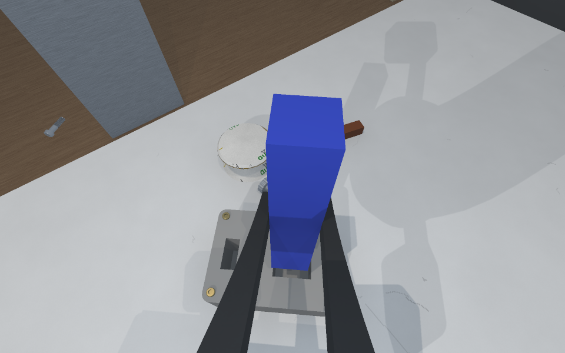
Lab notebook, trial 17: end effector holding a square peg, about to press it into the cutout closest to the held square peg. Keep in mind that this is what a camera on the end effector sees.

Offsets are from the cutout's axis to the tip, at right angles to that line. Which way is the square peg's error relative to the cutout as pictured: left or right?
Left
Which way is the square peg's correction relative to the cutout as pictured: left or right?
Right
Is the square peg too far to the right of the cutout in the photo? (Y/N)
N
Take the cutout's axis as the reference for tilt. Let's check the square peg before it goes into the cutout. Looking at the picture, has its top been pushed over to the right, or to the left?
Right
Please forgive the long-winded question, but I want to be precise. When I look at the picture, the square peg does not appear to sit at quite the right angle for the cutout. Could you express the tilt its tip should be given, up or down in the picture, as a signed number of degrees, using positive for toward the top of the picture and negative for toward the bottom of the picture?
+4.3°
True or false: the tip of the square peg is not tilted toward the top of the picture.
True
